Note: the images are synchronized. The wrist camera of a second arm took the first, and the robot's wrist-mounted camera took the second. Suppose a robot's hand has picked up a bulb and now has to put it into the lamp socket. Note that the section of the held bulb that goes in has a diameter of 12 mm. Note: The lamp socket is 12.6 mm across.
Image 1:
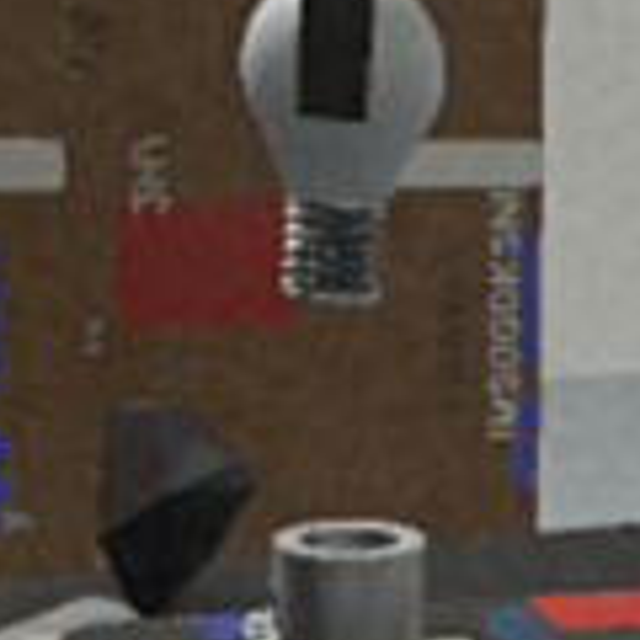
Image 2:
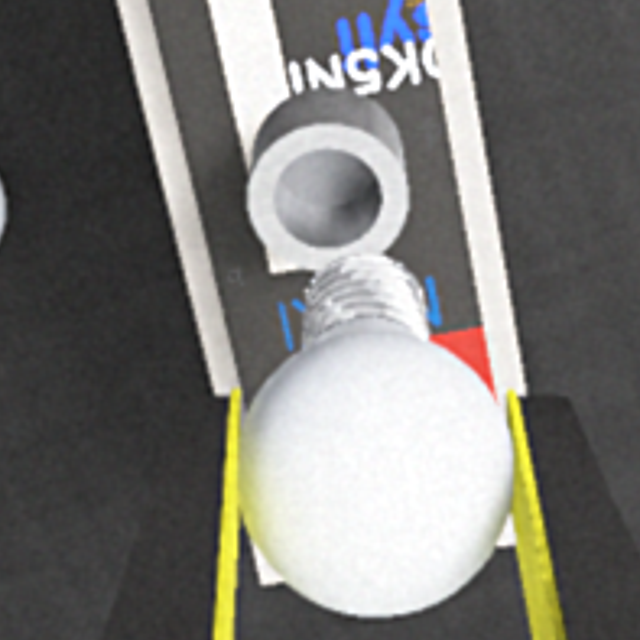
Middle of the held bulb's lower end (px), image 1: (330, 296)
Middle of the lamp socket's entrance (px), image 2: (328, 199)
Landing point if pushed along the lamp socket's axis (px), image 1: (335, 532)
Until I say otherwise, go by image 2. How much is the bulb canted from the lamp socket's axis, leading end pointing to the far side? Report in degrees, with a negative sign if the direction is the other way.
-5
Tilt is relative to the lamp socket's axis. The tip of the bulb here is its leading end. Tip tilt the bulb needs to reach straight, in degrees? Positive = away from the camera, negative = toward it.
+5°
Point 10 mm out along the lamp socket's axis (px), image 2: (328, 236)
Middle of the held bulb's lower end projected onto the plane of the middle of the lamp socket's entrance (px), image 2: (356, 184)
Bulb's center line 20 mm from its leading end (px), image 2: (371, 426)
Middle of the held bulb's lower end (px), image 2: (363, 303)
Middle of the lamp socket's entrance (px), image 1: (349, 539)
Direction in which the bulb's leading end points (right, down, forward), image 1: [-0.11, 0.94, 0.31]
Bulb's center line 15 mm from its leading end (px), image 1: (338, 168)
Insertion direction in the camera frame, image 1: [-0.03, 0.94, 0.33]
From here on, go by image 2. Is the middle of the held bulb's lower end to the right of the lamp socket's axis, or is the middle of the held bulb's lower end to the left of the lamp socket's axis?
Right
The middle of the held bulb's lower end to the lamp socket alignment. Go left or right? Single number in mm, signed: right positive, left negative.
-3
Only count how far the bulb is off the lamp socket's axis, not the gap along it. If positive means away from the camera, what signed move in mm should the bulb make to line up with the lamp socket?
+2 mm
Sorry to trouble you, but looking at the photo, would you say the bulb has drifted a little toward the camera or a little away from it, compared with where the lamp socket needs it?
toward
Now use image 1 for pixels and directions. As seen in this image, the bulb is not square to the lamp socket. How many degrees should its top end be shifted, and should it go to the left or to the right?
5 degrees, to the left
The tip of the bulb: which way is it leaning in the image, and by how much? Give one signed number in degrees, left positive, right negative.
5°
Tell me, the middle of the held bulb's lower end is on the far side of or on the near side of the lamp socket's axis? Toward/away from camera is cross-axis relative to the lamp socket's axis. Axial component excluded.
Far side
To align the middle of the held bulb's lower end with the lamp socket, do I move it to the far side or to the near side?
Near side
